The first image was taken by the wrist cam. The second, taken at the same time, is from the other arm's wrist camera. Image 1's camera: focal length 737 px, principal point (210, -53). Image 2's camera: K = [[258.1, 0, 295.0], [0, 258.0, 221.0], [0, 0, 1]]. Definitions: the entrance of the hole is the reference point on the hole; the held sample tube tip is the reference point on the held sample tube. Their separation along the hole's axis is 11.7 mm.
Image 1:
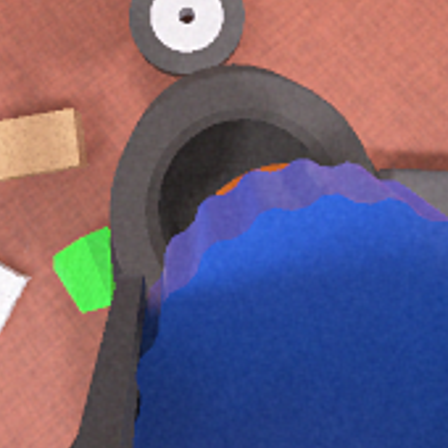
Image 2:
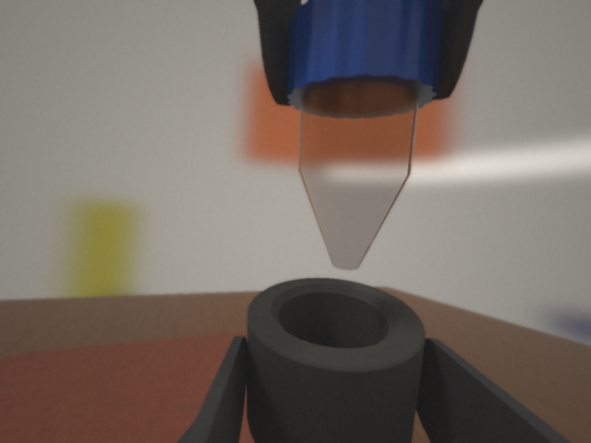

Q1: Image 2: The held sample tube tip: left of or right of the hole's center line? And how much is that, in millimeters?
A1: 2.6 mm right
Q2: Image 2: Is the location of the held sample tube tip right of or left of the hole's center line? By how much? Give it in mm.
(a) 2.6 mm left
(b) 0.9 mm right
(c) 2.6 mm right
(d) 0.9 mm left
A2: c
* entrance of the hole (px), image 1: (245, 209)
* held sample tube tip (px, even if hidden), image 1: (269, 224)
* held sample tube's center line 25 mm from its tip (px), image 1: (294, 284)
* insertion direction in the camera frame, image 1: [-0.03, 0.11, 0.99]
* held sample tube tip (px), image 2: (345, 265)
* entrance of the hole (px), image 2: (332, 308)
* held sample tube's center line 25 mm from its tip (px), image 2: (352, 164)
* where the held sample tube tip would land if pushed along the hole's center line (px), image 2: (342, 308)
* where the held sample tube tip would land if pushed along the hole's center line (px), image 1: (261, 205)
